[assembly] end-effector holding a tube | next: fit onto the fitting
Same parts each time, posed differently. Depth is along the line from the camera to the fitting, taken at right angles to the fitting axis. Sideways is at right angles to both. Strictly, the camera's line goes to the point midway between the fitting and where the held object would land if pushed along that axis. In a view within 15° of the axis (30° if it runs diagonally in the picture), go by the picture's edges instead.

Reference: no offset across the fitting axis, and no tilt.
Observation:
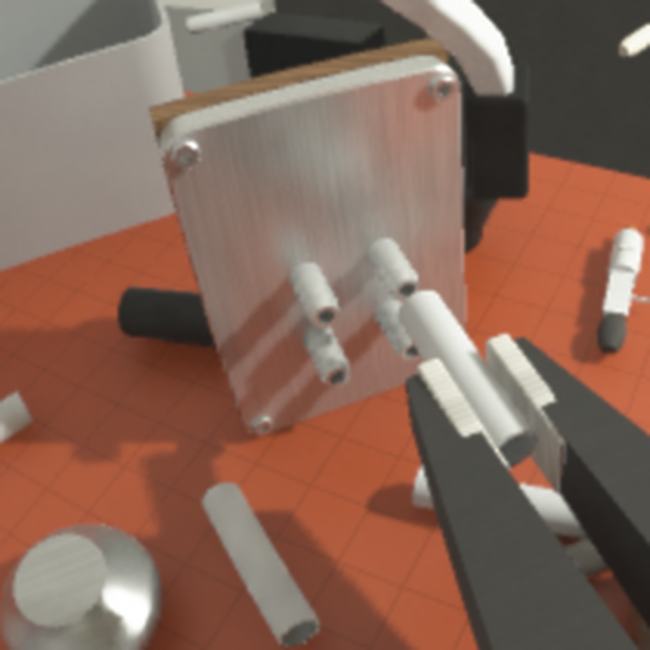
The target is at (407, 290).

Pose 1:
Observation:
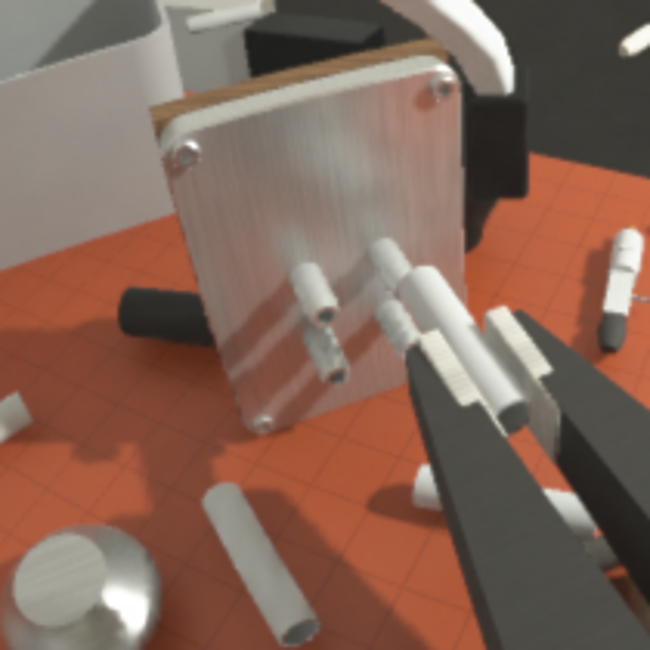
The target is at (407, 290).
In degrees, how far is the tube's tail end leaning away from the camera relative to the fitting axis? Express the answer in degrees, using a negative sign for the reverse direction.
0.0
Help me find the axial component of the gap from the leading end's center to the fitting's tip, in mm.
1.4

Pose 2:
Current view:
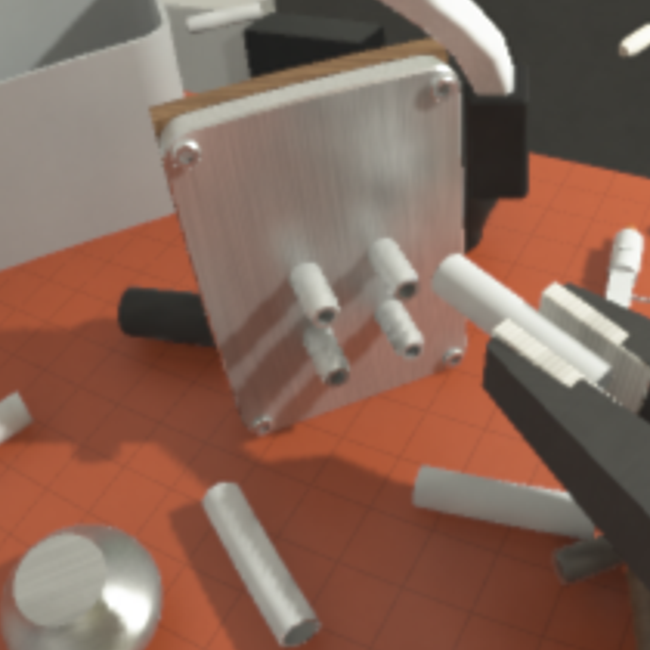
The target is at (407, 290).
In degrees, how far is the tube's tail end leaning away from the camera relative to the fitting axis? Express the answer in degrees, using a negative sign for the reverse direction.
14.4
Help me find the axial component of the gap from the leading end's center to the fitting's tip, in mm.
3.0

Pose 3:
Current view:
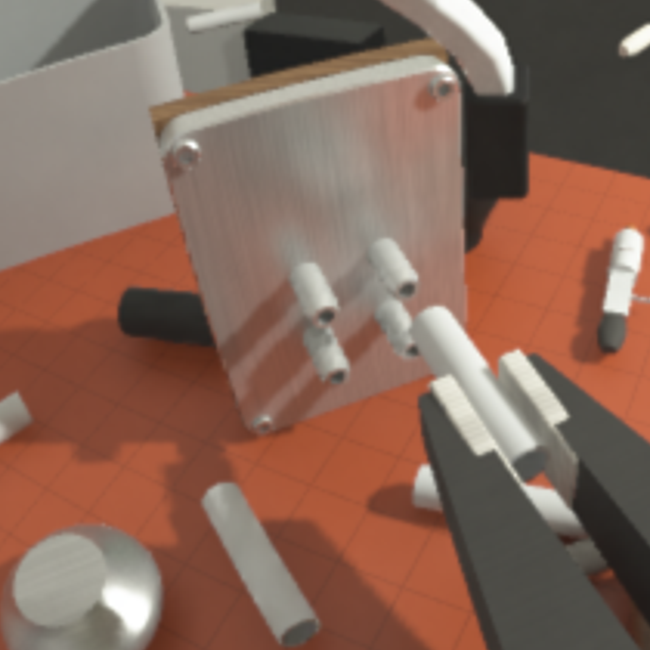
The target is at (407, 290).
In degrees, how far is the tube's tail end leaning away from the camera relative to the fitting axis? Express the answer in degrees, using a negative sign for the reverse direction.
-1.2
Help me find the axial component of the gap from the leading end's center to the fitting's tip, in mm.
11.3

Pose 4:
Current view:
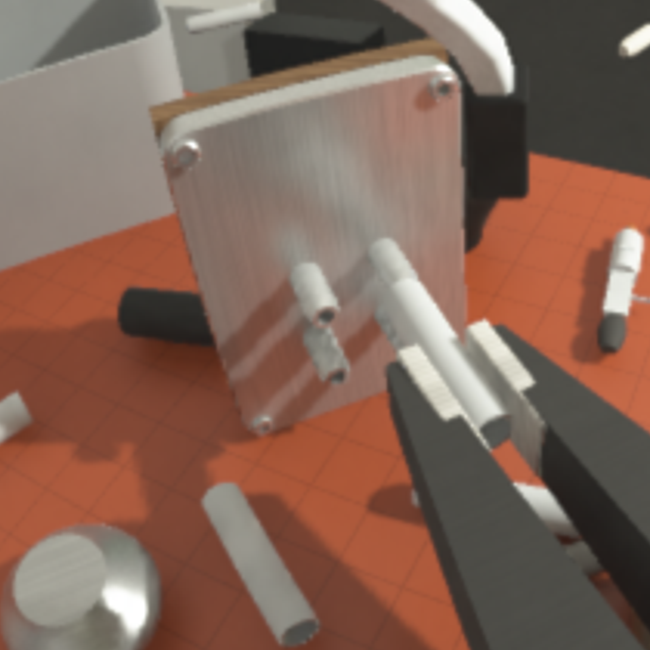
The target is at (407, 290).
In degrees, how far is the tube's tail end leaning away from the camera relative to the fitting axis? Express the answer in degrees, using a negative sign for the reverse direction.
0.0
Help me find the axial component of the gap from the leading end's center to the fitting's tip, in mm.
1.3

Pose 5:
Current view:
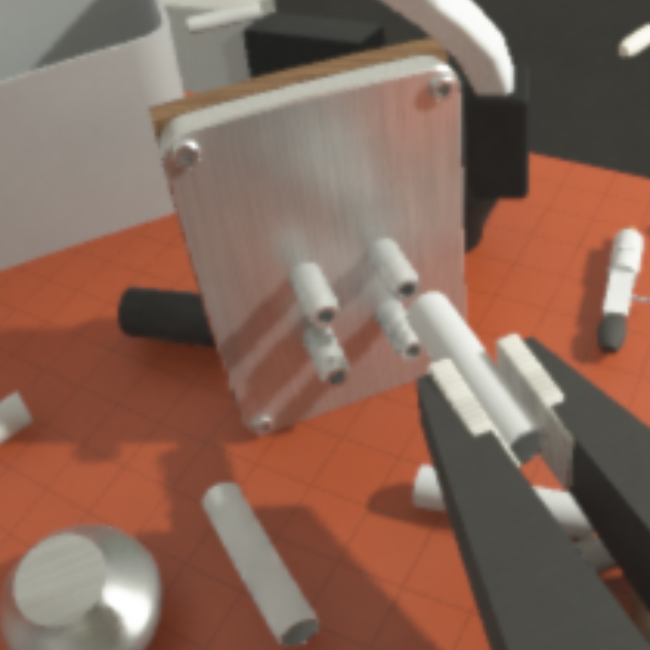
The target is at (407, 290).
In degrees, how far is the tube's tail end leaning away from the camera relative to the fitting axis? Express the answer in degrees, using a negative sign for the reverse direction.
-0.2
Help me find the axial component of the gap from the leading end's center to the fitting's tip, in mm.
7.2

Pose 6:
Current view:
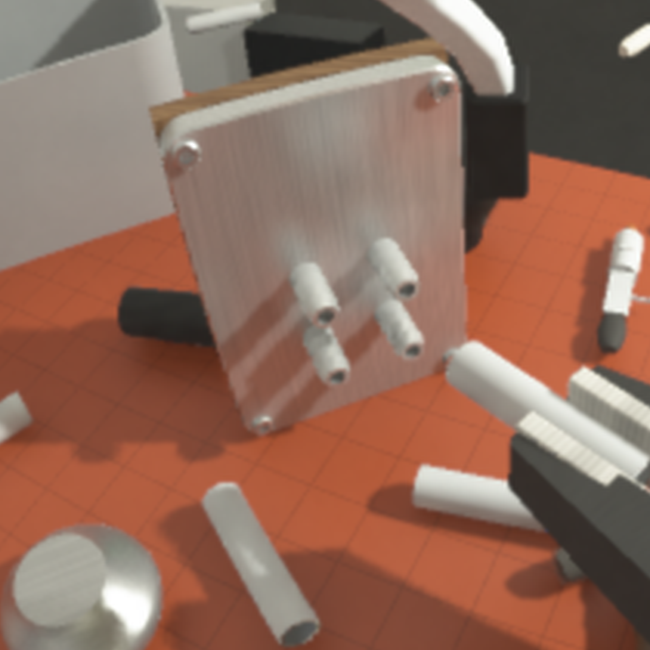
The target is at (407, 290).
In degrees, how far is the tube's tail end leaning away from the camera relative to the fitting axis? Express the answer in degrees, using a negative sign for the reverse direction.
7.8
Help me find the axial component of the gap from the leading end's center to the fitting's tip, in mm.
30.2

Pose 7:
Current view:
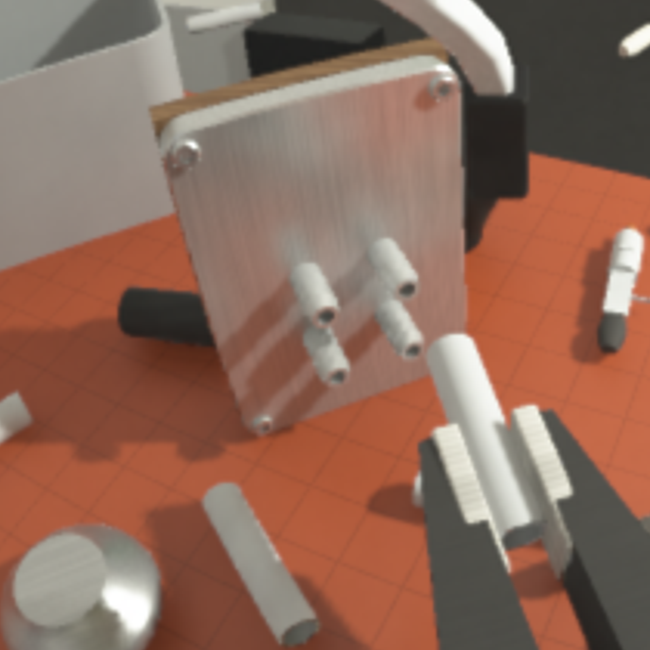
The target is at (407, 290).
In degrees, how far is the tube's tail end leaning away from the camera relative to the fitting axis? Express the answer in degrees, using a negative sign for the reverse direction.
2.8
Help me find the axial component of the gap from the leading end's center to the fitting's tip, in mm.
25.5
